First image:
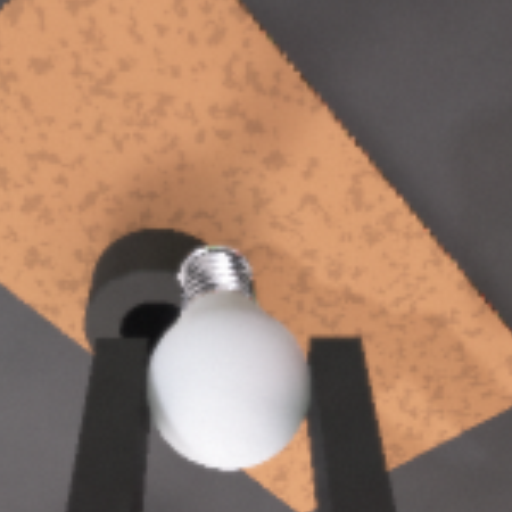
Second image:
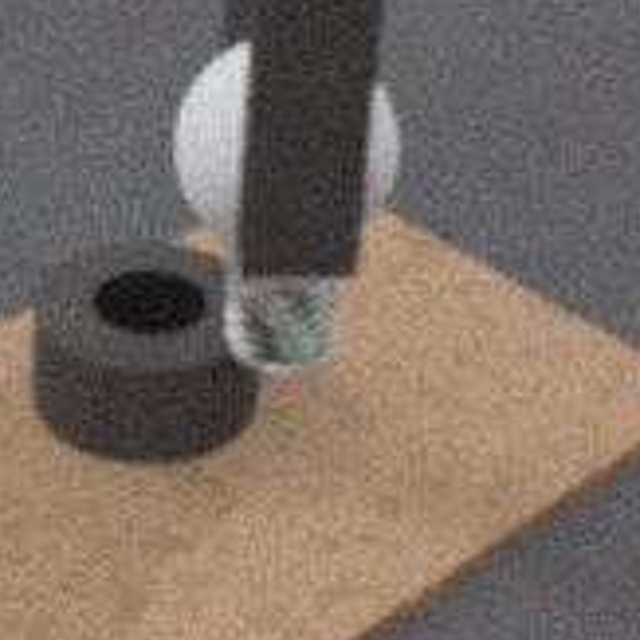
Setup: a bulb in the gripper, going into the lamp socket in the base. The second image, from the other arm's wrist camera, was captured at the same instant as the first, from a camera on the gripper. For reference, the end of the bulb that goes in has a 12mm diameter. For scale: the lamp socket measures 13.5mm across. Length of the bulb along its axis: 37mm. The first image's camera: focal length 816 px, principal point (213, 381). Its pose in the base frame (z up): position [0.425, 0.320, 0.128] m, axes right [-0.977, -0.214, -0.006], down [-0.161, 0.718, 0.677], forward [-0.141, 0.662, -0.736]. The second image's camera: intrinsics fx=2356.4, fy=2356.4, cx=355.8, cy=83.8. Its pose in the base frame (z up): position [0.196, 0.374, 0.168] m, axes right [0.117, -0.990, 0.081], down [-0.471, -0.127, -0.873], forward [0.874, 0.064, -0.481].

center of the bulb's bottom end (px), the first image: (215, 272)
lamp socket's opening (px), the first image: (158, 331)
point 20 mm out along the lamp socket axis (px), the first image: (150, 411)
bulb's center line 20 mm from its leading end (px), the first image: (225, 357)
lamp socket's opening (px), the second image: (150, 302)
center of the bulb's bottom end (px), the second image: (281, 341)
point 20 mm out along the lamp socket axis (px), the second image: (157, 150)
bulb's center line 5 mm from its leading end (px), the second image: (282, 305)
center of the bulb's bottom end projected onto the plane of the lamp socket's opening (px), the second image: (279, 356)
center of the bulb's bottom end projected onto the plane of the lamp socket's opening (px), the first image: (215, 265)

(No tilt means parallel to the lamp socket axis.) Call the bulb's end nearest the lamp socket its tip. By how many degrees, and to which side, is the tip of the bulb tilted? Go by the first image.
4° to the left

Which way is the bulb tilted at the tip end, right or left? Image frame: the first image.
Left

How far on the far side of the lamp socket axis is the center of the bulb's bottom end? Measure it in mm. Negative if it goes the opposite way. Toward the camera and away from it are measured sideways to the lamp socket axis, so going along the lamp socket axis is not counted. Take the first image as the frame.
-14.7

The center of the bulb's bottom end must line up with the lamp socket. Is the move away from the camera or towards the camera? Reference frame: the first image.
away

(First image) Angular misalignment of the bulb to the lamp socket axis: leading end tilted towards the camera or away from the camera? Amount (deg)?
2° towards
